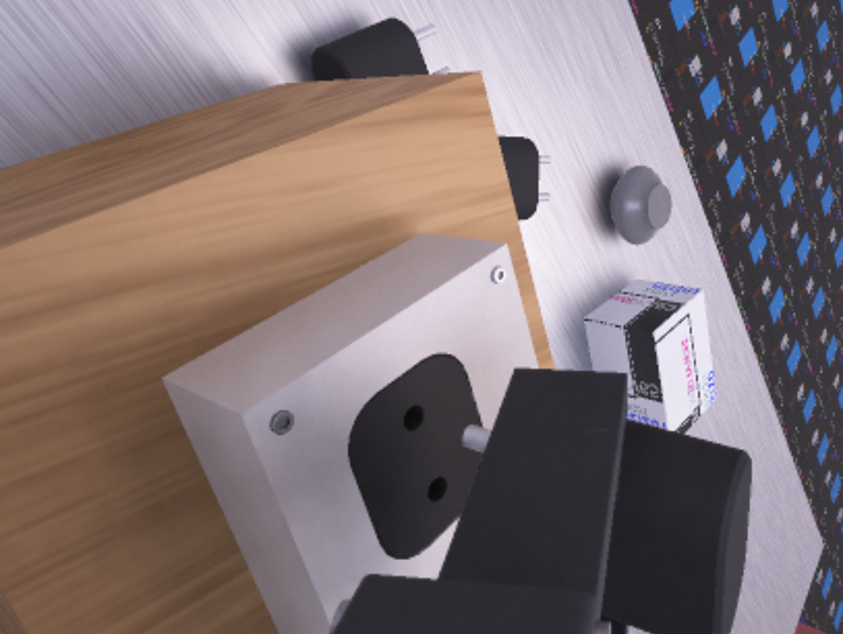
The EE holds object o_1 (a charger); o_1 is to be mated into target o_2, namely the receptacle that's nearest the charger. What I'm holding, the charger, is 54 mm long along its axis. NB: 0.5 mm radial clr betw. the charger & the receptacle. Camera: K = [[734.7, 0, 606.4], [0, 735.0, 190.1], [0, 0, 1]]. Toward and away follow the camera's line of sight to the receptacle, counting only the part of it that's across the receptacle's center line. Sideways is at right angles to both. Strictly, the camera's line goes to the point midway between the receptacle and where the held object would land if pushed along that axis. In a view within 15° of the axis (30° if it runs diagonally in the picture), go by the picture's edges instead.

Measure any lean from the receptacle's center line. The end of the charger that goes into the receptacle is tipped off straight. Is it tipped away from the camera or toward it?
toward
